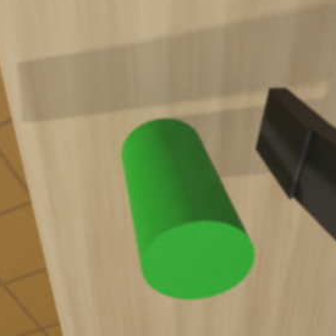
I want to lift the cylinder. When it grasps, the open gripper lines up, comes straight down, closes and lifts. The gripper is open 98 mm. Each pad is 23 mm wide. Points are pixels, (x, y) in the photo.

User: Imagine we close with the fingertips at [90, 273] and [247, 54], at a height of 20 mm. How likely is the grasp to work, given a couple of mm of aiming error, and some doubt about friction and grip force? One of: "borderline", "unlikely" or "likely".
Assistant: likely
